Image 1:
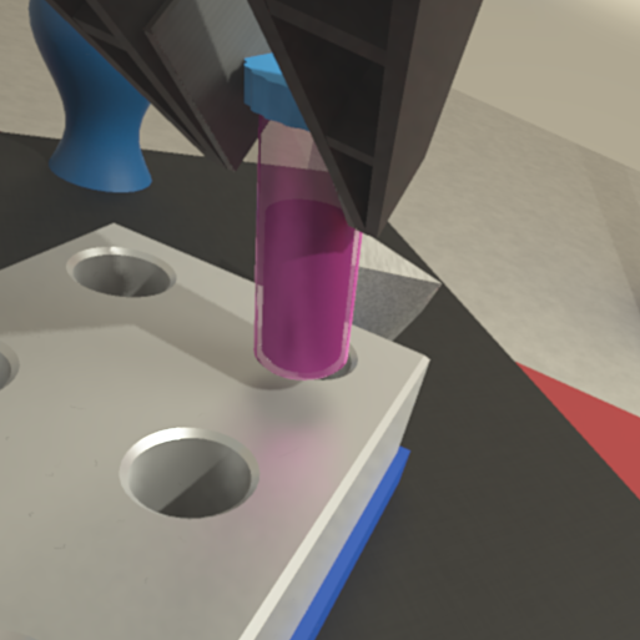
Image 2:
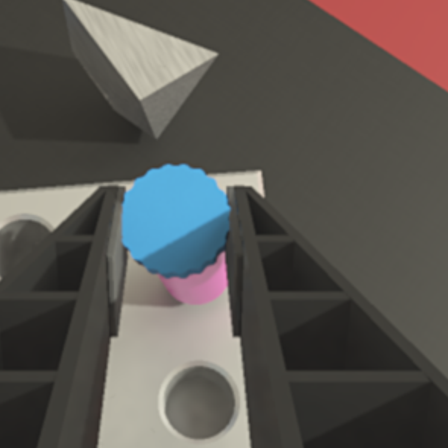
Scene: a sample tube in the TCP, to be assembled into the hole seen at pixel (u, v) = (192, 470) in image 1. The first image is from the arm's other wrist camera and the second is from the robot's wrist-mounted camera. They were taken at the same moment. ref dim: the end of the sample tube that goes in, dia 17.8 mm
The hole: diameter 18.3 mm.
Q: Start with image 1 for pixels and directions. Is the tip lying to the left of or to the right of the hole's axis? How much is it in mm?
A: right, 14.2 mm
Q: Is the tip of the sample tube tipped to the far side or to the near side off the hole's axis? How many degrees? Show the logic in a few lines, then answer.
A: Tip at x=301, y=355
30 mm back along its center line: x=311, y=214
If it were straight, that would be at x=333, y=218
The difference has a component of 1.0 px to the near side
At about 2.35 px/mm, that's 1.0 / 2.35 = 0.4 mm
Its rear end leans asin(0.4 / 30) = 1° that way, so its tip points to the far side
So: far side, 1°
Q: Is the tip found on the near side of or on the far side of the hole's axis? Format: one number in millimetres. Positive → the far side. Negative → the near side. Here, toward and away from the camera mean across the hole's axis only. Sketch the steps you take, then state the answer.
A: Tip at x=301, y=355, hole at x=192, y=470
Gap along the axis ≈ 6.2 mm
Pushed straight in, it lands at x=295, y=380
Its miss has a component of 103.6 px to the far side
Scale that way ≈ 3.58 px/mm
Offset = 103.6 / 3.58 = 28.9 mm
So: 28.9
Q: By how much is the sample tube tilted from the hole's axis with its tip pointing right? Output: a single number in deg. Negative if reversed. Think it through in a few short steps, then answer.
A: Tip at x=301, y=355
30 mm back along its center line: x=311, y=214
If it were straight, that would be at x=333, y=218
The difference has a component of 21.7 px left
At about 6.04 px/mm, that's 21.7 / 6.04 = 3.6 mm
Its rear end leans asin(3.6 / 30) = 7° that way, so its tip points right
So: 7
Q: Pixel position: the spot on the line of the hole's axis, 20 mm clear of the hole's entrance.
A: x=206, y=373
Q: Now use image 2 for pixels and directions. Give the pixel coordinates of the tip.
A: x=196, y=271
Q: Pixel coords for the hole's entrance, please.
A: x=199, y=401
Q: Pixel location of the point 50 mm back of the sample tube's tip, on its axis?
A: x=175, y=222
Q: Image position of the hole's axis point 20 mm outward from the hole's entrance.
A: x=200, y=391
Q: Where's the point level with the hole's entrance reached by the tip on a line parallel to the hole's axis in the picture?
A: x=196, y=277
